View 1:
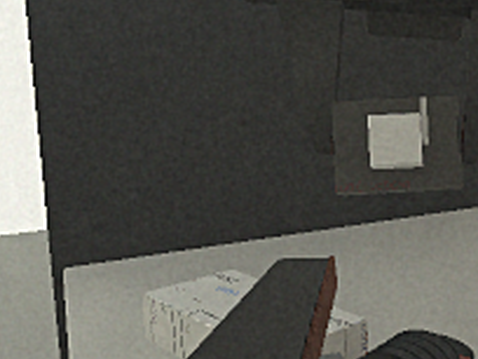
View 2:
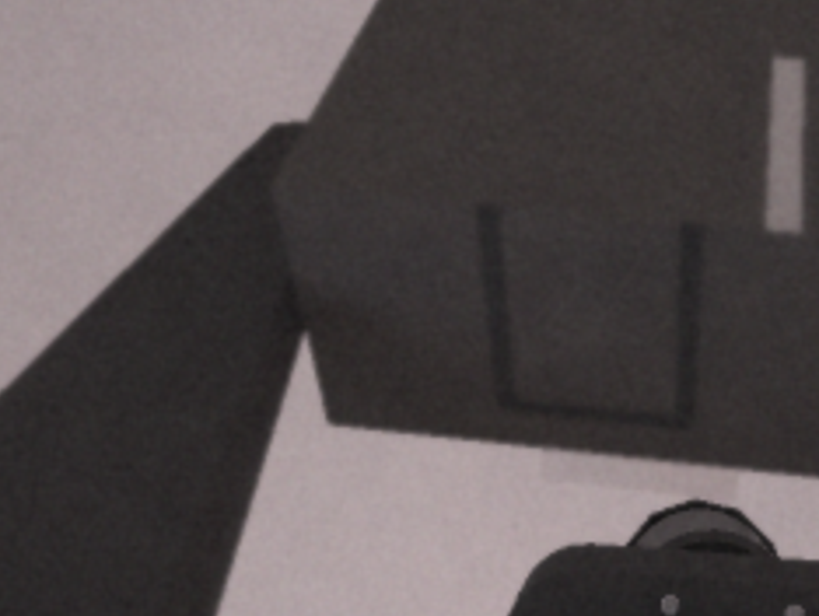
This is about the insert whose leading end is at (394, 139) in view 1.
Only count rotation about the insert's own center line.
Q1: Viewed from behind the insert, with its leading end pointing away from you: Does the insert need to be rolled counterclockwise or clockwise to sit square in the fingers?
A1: Counterclockwise
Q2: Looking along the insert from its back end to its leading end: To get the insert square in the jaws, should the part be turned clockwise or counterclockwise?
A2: Counterclockwise
